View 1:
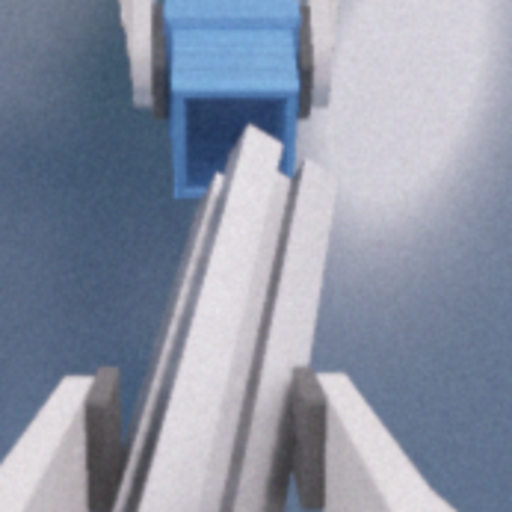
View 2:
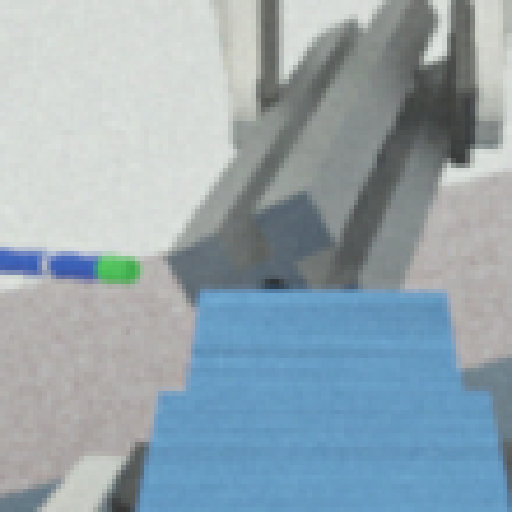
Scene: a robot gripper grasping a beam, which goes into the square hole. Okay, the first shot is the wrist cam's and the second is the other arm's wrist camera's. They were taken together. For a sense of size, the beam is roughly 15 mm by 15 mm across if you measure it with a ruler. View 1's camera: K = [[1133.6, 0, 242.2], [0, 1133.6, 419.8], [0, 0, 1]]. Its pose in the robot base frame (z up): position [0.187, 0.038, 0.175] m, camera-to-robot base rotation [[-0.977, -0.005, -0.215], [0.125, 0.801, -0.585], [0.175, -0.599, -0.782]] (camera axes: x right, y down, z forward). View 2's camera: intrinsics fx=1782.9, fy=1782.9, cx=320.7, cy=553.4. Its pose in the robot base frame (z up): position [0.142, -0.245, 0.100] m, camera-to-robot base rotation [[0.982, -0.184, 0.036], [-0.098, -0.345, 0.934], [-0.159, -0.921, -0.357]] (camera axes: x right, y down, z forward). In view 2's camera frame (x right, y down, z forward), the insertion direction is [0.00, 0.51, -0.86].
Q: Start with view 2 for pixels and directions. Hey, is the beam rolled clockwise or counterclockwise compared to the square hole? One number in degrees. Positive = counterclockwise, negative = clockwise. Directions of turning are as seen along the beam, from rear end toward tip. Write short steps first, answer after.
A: Across its tip, its midline runs from (233, 224) to (313, 365)
Matched to the square hole, that would run from (272, 216) to (275, 372)
So it's rolled about 29° clockwise
Final answer: -29
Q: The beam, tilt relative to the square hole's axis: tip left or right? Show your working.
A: Tip at (274, 296)
50 mm back along its center line: (360, 130)
If it were straight, that would be at (284, 129)
The difference has a component of 75.8 px right
At about 8.76 px/mm, that's 75.8 / 8.76 = 8.7 mm
Its rear end leans asin(8.7 / 50) = 10° that way, so its tip points left
Final answer: left
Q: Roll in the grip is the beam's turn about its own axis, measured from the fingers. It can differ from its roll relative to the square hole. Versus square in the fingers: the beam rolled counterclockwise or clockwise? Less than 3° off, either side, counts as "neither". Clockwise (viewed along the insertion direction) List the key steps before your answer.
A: Across its tip, its midline runs from (233, 224) to (313, 365)
Square in the fingers, that would run from (272, 216) to (275, 372)
So it's rolled about 29° clockwise
Final answer: clockwise
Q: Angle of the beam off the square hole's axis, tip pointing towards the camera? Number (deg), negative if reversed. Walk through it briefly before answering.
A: Tip at (274, 296)
50 mm back along its center line: (360, 130)
If it were straight, that would be at (284, 129)
The difference has a component of 3.9 px towards the camera
At about 8.62 px/mm, that's 3.9 / 8.62 = 0.5 mm
Its rear end leans asin(0.5 / 50) = 1° that way, so its tip points away from the camera
Final answer: -1
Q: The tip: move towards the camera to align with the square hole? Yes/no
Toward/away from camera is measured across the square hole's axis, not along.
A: no
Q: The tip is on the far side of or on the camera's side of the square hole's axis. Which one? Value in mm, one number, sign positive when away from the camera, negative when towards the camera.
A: -2.4
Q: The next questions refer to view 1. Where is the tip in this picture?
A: (267, 188)
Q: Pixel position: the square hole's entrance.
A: (234, 146)
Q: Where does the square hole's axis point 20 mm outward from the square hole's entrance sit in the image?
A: (238, 216)
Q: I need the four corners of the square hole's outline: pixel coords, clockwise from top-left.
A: (184, 101), (286, 101), (282, 189), (186, 189)
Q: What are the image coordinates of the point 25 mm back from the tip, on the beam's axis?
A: (243, 289)
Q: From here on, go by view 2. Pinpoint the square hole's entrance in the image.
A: (323, 400)
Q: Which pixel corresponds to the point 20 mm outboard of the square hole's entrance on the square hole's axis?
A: (323, 307)
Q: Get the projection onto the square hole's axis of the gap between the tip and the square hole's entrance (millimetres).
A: 16.5
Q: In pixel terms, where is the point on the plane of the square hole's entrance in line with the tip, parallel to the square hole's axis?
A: (269, 372)
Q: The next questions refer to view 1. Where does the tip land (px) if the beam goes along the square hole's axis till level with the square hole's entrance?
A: (263, 132)
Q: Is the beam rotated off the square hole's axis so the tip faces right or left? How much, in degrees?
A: 10° right
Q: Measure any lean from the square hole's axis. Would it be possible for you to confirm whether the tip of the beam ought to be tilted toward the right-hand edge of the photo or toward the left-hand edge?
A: It ought to be tilted toward the left-hand edge.
